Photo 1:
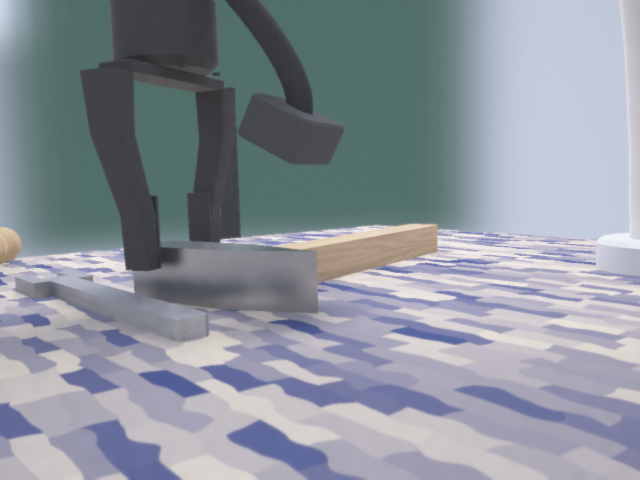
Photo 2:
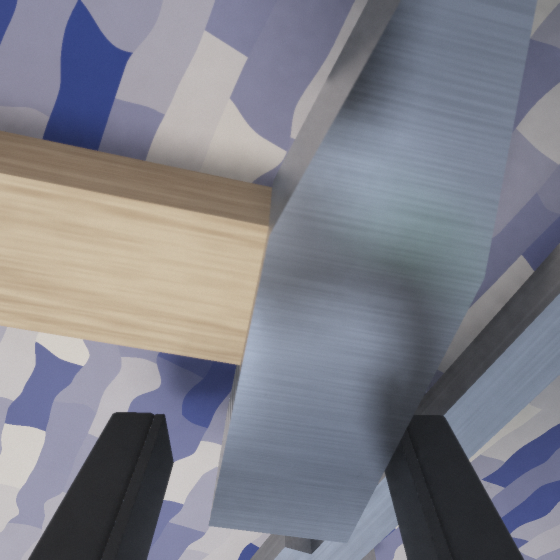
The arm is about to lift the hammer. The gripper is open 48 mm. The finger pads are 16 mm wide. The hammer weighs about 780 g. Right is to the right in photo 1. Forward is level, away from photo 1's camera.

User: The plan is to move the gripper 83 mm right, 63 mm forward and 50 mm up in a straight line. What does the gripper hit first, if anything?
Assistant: The hammer
